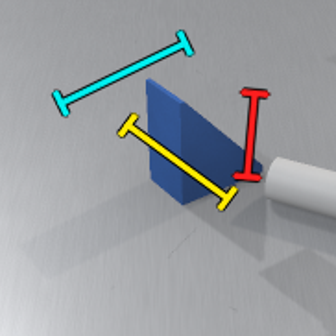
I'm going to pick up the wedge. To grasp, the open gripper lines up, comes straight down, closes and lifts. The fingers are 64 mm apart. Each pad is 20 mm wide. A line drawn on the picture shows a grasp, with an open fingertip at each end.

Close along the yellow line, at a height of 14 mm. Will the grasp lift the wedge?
Yes
